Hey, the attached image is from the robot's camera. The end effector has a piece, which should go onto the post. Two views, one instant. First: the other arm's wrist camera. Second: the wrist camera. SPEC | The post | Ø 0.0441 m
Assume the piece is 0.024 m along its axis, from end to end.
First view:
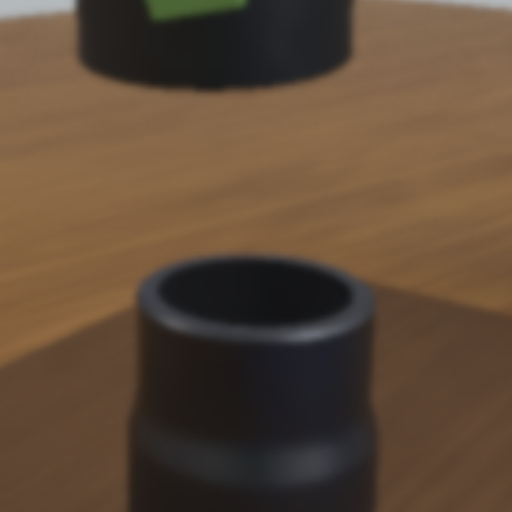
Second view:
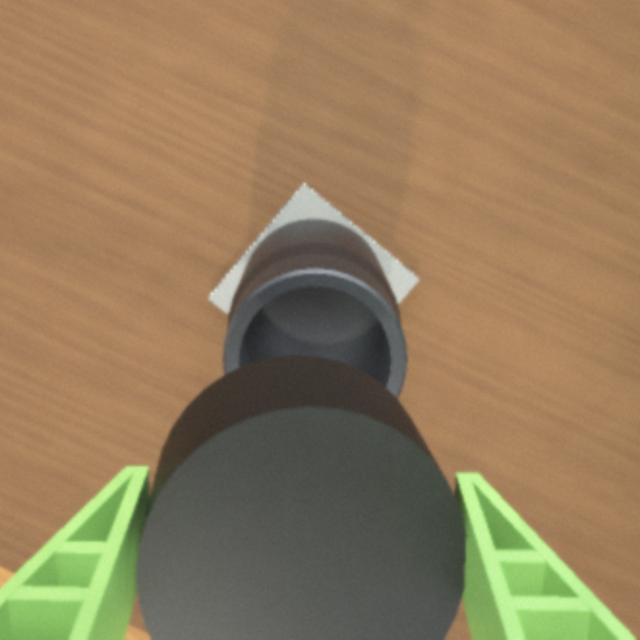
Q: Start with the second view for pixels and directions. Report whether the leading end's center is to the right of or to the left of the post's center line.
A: left
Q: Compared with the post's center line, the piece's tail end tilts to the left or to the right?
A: right
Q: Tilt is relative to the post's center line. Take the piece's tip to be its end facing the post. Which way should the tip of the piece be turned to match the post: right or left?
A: Right
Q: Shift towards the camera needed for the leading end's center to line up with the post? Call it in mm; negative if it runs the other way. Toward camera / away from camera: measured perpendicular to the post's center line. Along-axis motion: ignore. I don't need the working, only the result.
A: 8.9
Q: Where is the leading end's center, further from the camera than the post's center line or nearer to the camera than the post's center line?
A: further
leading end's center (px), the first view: (213, 53)
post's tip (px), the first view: (254, 290)
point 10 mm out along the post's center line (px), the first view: (255, 239)
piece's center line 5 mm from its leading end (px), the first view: (213, 27)
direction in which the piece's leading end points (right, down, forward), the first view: [0.03, 0.94, 0.33]
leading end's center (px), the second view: (293, 487)
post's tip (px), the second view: (315, 361)
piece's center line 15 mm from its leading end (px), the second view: (300, 534)
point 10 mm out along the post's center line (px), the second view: (315, 375)
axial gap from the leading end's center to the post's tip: 43.5 mm
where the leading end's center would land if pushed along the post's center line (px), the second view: (297, 397)
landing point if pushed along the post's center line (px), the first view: (211, 279)
